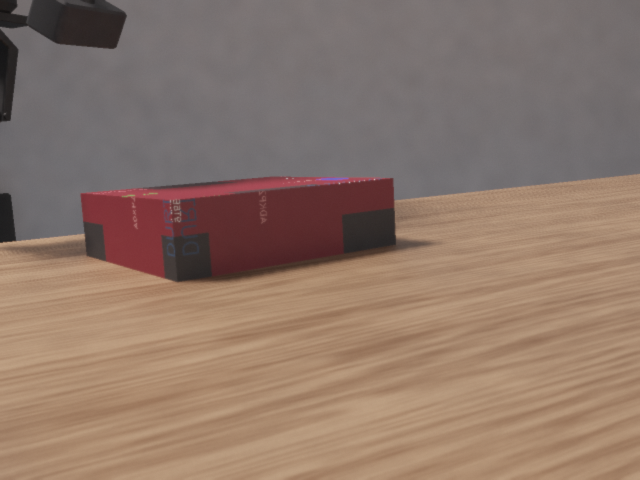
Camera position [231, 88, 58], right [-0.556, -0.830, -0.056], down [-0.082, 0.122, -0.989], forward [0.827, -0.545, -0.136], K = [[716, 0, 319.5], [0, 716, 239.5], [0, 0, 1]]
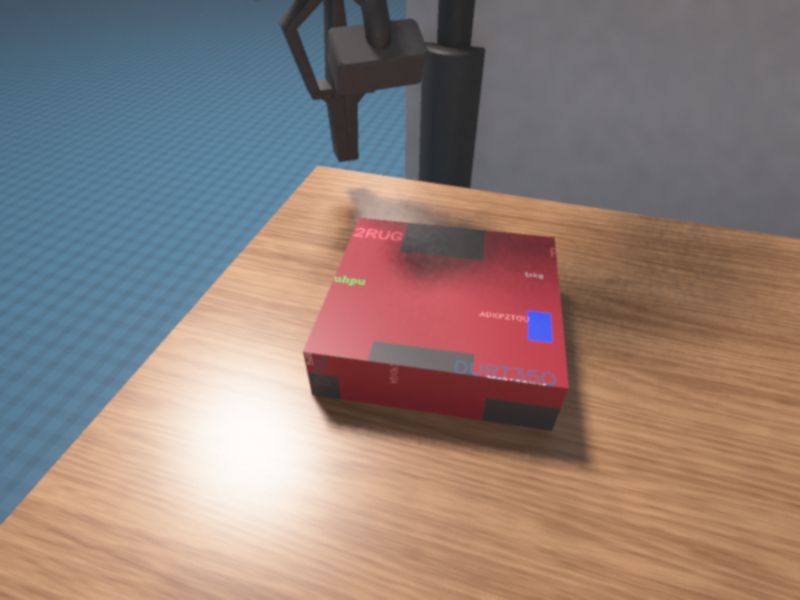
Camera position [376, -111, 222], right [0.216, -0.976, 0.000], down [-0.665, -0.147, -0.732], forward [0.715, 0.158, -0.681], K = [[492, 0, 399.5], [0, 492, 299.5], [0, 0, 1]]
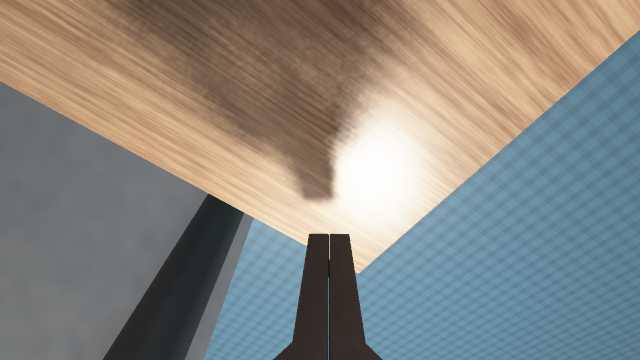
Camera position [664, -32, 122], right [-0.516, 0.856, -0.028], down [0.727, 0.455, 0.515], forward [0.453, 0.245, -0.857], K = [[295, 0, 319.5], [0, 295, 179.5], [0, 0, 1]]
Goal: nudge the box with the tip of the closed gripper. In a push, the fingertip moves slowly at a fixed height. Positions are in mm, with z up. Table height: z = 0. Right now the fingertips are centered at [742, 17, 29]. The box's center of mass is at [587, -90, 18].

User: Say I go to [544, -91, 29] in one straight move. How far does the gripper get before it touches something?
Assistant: About 96 mm
